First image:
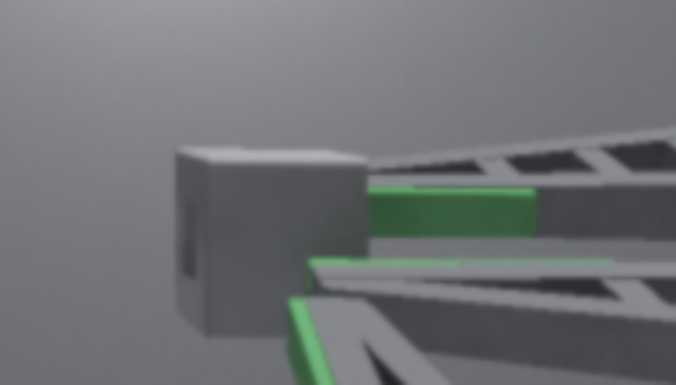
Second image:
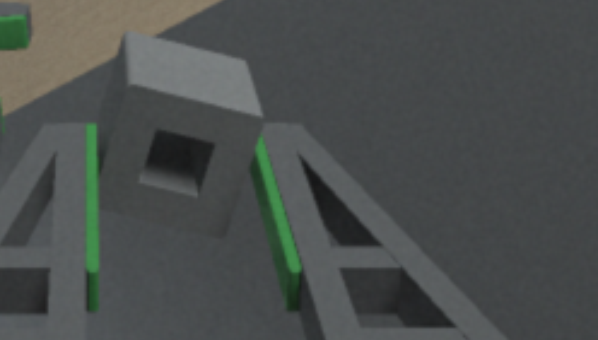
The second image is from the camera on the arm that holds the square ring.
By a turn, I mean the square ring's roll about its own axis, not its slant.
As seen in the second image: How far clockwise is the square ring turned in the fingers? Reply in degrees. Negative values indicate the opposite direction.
16
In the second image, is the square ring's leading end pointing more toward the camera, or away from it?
away
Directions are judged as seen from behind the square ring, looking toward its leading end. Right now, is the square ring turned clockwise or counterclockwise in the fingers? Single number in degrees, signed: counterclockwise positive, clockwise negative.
-16
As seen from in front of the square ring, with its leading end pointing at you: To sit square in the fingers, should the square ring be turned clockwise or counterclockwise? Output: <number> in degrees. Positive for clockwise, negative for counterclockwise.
16
